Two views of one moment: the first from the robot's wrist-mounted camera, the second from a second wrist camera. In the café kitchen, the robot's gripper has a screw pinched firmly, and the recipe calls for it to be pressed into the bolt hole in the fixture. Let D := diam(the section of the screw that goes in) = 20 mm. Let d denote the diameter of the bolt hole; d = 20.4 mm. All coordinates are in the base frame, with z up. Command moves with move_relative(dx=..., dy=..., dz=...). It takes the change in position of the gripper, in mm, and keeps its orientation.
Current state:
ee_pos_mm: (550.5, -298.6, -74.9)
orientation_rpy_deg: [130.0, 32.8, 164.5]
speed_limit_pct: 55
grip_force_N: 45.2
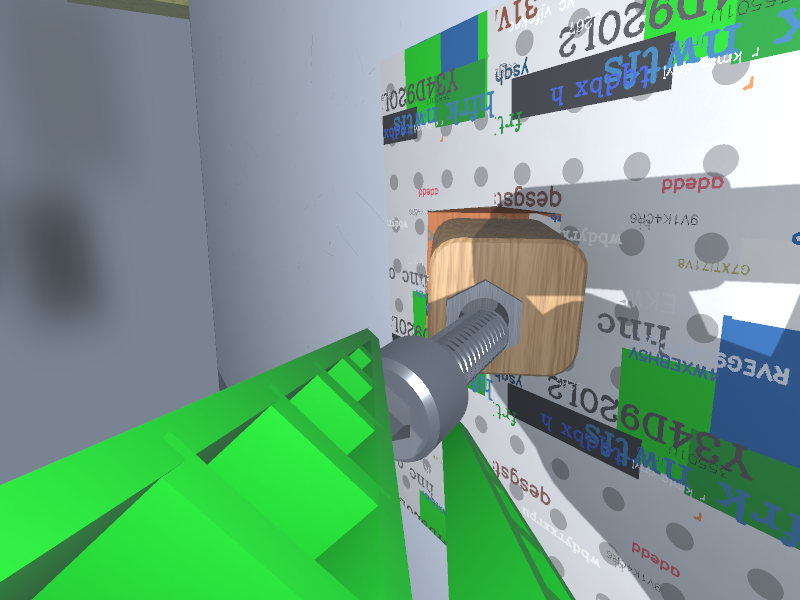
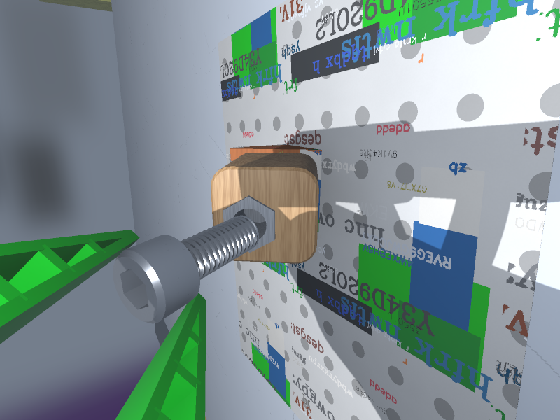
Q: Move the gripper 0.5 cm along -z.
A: move_relative(dx=0.0, dy=0.0, dz=-5.0)

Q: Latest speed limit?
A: 55%
